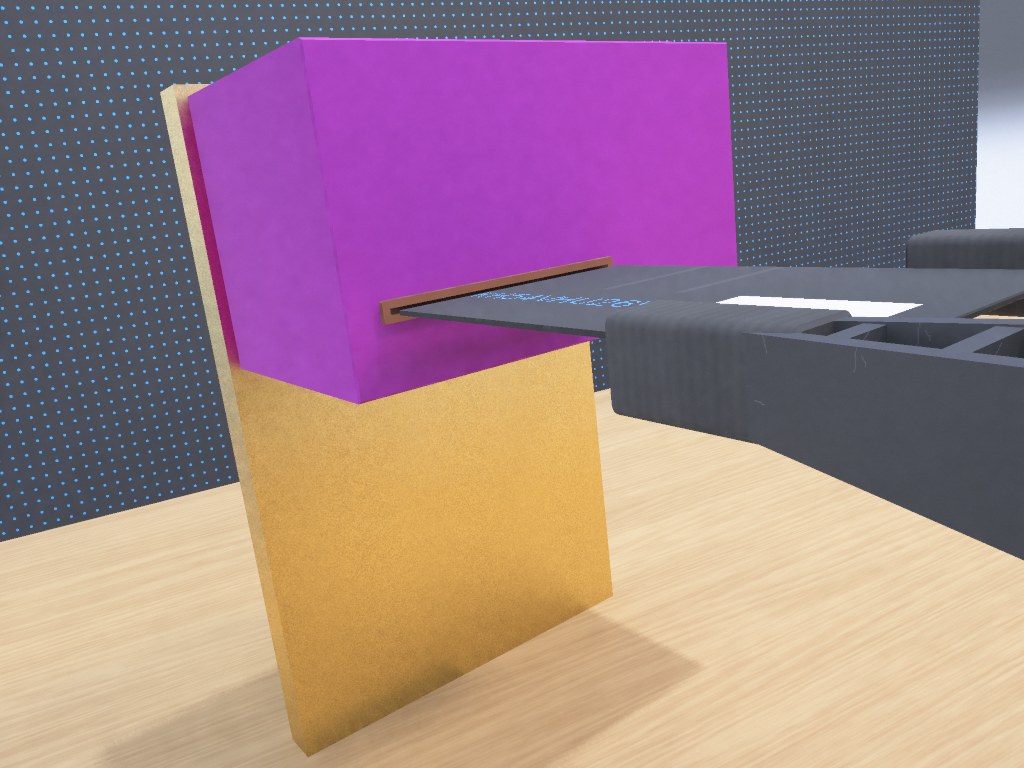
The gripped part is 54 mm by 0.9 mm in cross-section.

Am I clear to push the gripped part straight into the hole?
Yes. It's lined up and straight, so push it straight in.
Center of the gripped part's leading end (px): (518, 287)
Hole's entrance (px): (509, 287)
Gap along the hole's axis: 3.0 mm
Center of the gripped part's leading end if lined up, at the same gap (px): (519, 287)
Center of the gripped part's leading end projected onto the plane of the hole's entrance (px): (509, 287)
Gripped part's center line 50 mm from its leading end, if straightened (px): (726, 297)
